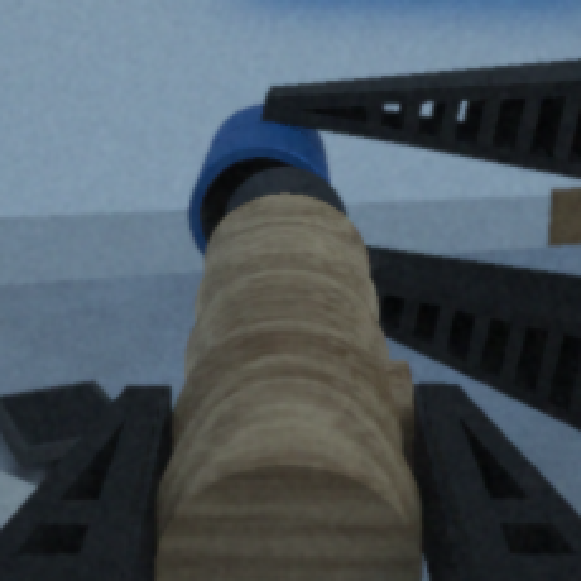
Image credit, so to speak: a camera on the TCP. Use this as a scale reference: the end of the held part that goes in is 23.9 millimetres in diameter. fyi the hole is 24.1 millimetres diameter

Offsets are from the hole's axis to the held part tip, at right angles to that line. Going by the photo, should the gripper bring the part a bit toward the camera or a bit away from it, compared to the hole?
A bit away from the camera, 1 mm.
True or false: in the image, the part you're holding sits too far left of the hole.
False
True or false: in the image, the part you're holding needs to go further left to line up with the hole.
True
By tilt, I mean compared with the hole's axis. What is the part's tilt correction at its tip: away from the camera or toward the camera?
The tip needs 5° away from the camera.
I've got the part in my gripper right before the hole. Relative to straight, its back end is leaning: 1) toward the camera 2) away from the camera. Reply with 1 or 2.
2
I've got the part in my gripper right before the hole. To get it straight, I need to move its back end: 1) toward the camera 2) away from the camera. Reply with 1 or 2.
1
